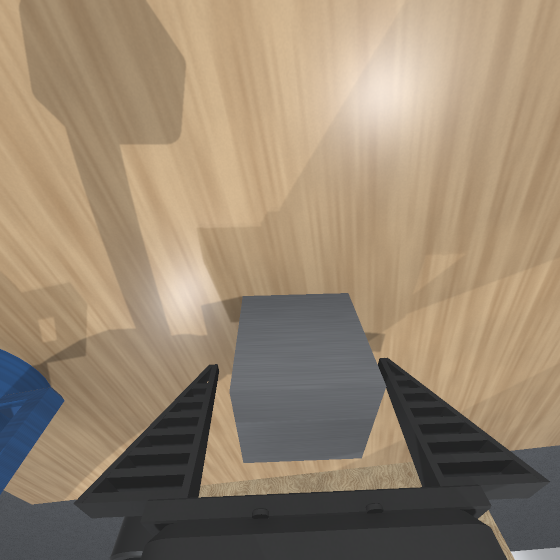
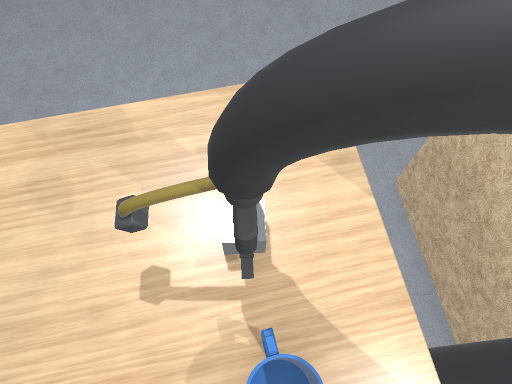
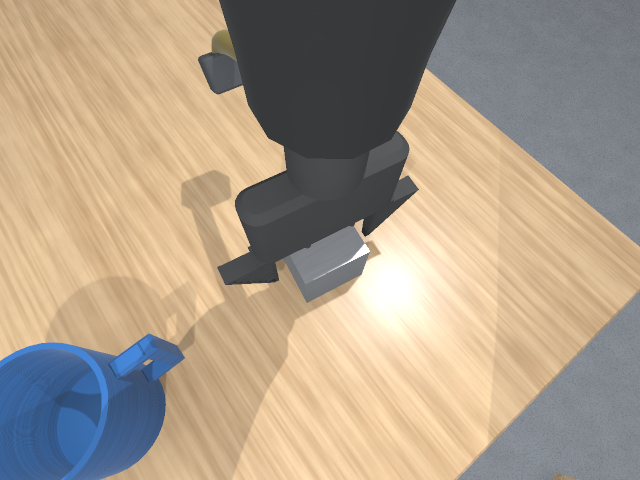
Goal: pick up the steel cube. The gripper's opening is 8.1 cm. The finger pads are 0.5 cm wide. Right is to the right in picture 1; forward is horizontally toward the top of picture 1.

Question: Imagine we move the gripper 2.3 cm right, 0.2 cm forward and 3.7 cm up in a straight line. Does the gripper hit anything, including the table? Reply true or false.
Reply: true
